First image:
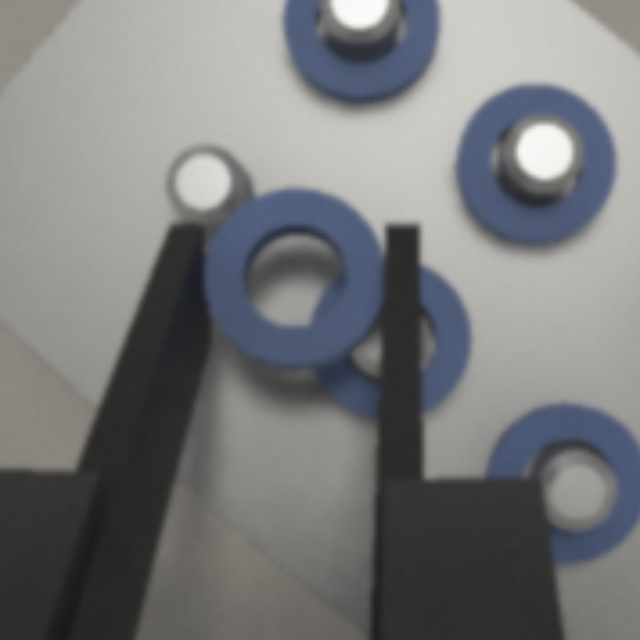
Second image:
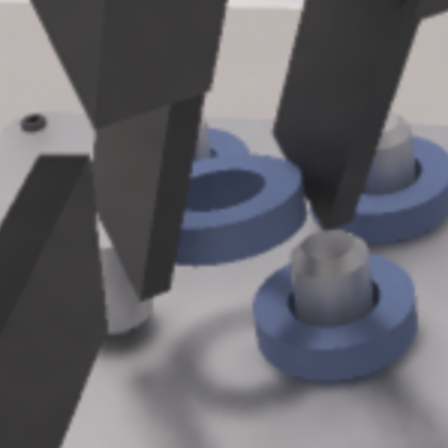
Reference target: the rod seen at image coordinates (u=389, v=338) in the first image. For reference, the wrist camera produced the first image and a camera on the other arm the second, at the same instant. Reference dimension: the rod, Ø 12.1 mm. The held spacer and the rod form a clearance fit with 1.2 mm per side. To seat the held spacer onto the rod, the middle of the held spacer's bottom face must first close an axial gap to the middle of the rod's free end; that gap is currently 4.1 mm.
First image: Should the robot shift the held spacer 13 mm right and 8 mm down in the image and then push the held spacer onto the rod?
No. Swing the held spacer's rear end 9° down in the image, pivoting on its leading end. Then make that move, and guide it straight on.
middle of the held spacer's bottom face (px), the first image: (297, 284)
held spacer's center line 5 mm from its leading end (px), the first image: (295, 277)
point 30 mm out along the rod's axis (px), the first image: (387, 336)
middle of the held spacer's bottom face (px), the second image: (224, 227)
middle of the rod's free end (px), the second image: (327, 244)
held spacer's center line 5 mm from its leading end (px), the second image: (219, 198)
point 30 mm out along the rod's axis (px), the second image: (307, 75)
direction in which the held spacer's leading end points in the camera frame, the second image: [0.11, 0.92, 0.38]
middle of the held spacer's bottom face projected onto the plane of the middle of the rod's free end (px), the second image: (228, 249)
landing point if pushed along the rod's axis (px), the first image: (300, 285)
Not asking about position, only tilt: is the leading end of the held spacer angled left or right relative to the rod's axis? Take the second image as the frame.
right
